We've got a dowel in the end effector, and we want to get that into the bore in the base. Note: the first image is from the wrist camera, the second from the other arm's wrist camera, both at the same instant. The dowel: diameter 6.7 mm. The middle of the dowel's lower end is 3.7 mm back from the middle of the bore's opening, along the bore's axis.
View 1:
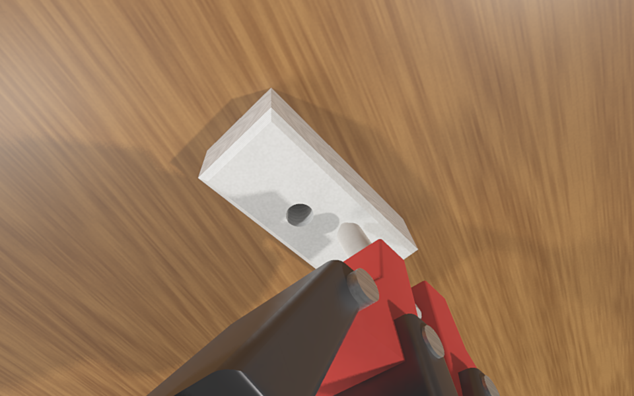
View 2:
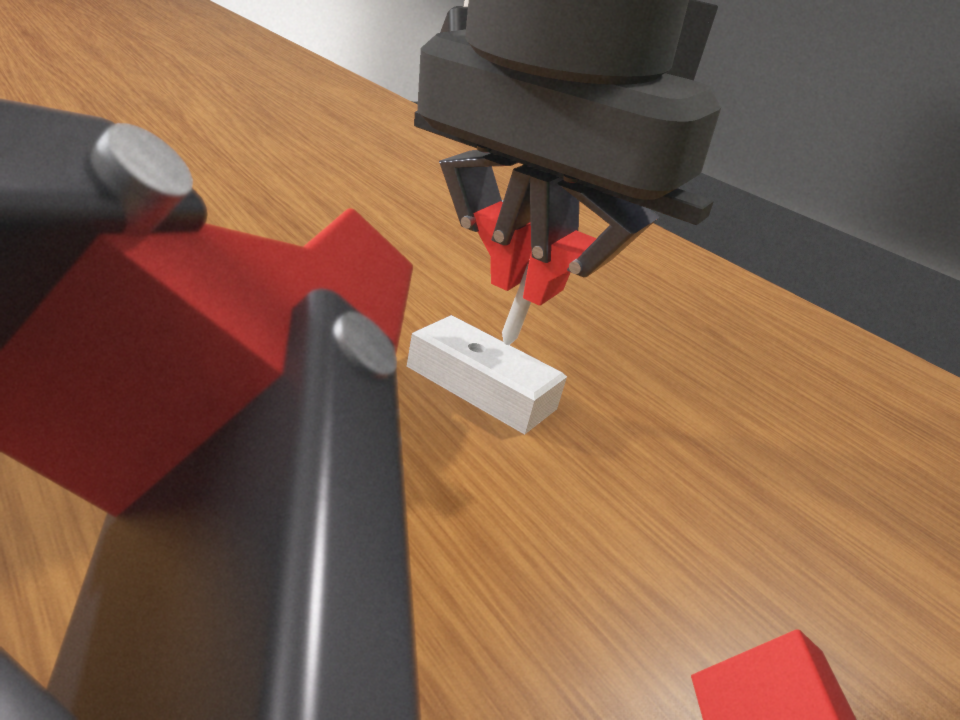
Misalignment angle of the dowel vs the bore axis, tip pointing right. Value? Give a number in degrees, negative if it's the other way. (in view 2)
-7
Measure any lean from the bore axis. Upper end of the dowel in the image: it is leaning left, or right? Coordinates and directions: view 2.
right
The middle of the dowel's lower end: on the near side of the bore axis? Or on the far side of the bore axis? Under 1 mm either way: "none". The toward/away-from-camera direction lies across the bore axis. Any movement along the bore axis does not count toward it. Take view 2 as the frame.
far side
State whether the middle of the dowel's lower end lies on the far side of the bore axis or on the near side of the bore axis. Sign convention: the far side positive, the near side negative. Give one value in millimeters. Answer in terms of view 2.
2
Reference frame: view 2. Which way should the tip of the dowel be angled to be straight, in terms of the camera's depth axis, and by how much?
Away from the camera, 8°
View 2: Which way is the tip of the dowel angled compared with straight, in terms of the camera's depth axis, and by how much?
Toward the camera, 8°
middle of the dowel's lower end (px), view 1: (344, 226)
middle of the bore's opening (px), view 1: (299, 215)
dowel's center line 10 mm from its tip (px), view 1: (357, 247)
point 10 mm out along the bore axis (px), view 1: (302, 238)
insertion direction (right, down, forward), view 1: [-0.10, -0.52, 0.85]
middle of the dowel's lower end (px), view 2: (506, 343)
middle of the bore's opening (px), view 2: (476, 347)
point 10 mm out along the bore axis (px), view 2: (481, 326)
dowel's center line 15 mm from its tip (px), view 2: (519, 310)
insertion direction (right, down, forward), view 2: [-0.19, 0.84, 0.50]
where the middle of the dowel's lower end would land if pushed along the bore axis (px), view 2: (504, 351)
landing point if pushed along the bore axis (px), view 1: (342, 218)
